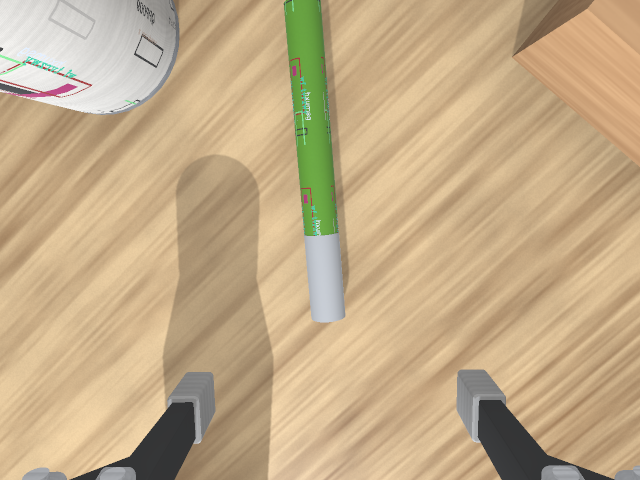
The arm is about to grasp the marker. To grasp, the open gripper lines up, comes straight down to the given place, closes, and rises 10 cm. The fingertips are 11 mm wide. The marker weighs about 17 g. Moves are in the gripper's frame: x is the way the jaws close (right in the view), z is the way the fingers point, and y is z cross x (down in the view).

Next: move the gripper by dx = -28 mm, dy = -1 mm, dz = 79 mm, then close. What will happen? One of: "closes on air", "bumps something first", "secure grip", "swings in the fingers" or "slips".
secure grip
